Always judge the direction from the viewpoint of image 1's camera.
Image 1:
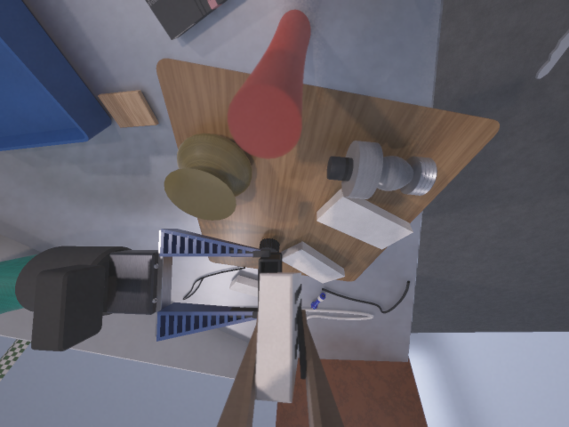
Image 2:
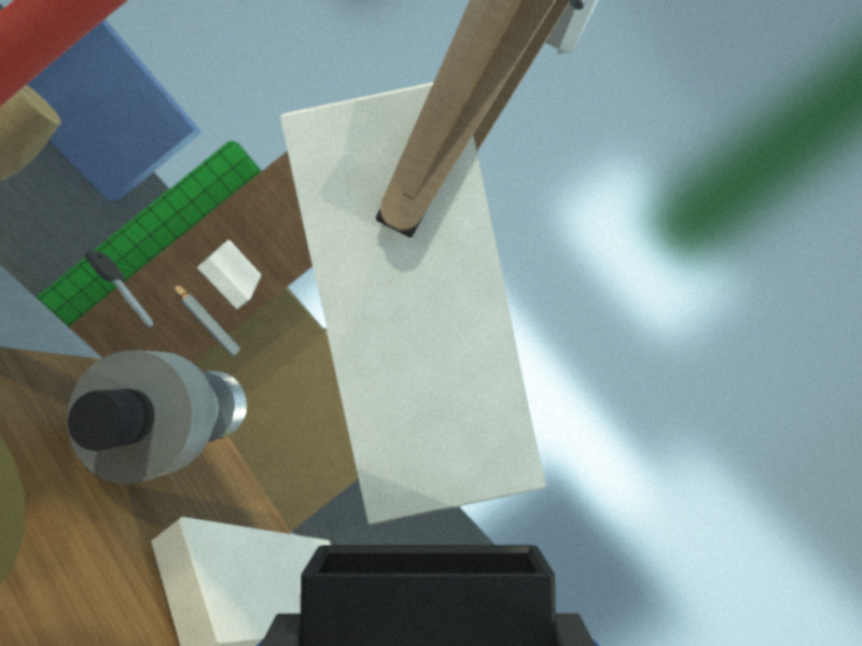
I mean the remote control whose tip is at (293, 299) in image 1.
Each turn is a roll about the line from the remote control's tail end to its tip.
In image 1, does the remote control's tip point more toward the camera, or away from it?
Away
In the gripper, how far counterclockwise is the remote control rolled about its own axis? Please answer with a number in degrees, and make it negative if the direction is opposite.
-0.7
